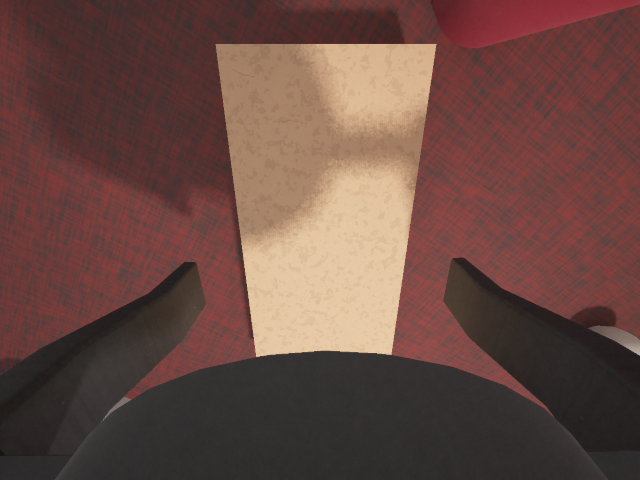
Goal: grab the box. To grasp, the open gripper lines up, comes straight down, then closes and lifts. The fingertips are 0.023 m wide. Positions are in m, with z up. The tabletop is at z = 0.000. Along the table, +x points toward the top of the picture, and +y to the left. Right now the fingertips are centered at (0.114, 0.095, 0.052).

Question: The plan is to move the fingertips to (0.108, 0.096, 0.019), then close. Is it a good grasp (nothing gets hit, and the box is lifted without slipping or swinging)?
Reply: No
